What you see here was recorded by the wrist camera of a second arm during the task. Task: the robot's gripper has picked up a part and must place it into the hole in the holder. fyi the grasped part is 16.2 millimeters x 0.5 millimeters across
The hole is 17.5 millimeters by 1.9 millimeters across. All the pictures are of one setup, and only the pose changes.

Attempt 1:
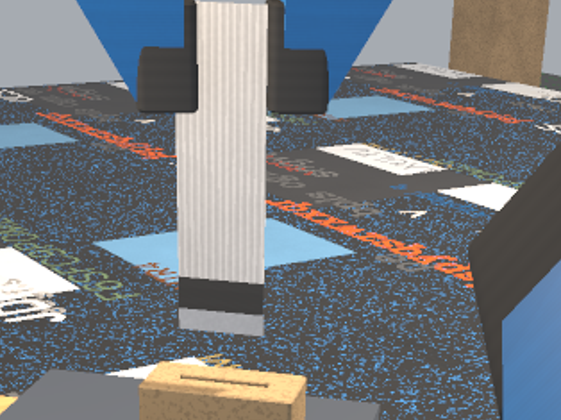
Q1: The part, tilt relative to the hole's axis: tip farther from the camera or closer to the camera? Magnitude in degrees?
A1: 0 deg
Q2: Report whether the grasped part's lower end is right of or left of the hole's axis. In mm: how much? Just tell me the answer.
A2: 0.5 mm left
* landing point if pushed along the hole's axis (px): [221, 380]

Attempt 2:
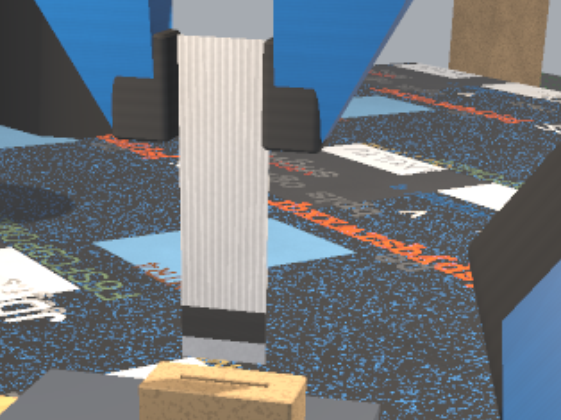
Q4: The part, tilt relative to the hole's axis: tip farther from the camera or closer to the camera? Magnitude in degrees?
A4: 0 deg
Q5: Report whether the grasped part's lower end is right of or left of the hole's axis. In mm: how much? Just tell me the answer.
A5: 0.0 mm
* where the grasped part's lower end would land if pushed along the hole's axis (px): [223, 380]

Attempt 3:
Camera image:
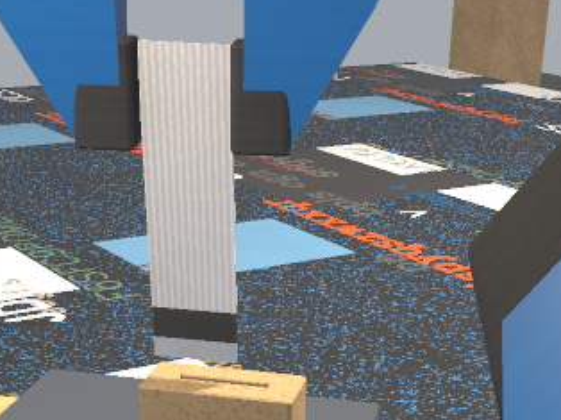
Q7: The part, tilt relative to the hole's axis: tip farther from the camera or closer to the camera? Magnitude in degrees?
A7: 5 deg farther
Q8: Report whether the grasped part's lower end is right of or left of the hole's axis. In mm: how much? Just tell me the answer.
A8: 5.2 mm left
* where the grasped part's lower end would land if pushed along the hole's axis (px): [196, 378]

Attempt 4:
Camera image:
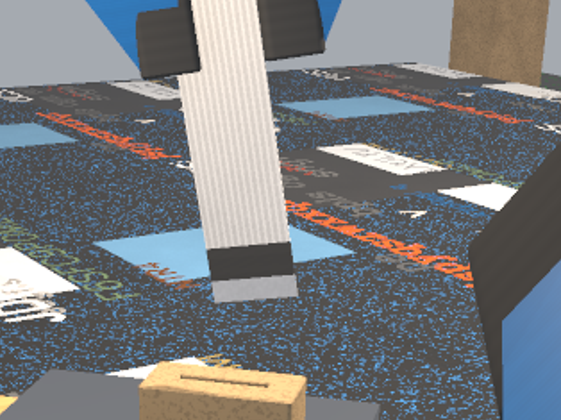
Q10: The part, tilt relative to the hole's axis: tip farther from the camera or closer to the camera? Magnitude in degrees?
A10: 6 deg closer
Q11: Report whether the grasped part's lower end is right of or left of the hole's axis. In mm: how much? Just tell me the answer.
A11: 6.0 mm right
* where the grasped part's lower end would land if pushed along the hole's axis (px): [254, 382]

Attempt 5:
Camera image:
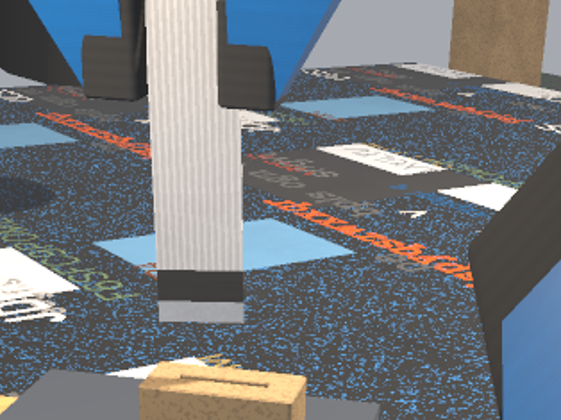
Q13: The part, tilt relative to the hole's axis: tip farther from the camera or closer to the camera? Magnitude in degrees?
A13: 0 deg
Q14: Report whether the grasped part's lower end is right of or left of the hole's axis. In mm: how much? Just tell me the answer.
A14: 4.1 mm left
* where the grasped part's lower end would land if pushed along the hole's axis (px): [202, 372]

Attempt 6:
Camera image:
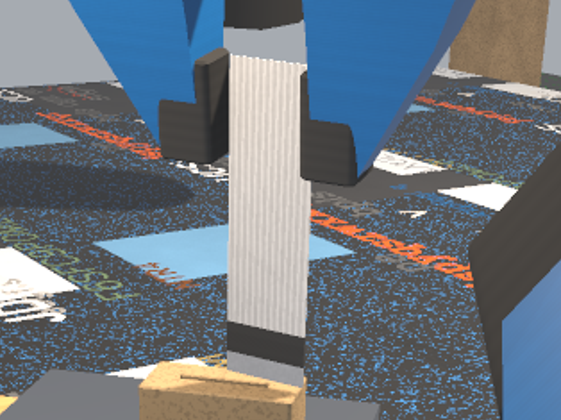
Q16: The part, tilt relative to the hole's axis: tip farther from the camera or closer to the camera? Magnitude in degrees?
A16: 3 deg farther
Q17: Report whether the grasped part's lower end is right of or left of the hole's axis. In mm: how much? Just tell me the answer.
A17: 7.8 mm right
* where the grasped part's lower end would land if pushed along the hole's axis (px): [264, 385]

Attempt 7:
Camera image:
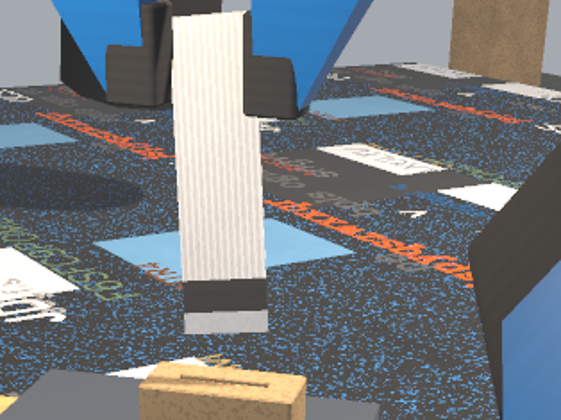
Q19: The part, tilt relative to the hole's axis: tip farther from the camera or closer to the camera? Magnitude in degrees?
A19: 17 deg closer
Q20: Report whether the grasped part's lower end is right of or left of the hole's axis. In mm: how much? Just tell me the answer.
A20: 0.6 mm right
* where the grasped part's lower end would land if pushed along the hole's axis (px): [226, 376]

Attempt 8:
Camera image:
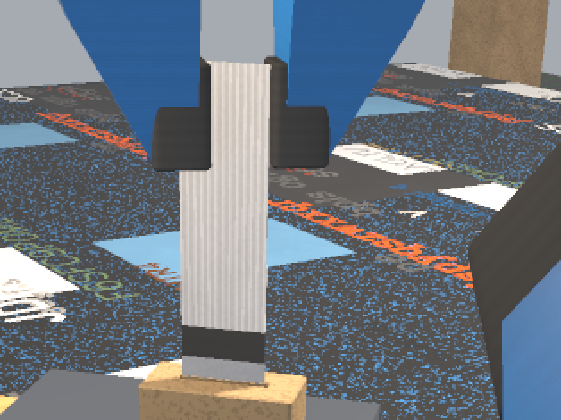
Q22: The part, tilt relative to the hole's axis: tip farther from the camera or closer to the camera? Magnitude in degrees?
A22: 0 deg
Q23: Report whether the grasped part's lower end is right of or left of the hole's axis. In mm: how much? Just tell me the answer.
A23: 0.0 mm
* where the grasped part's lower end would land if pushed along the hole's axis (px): [223, 380]
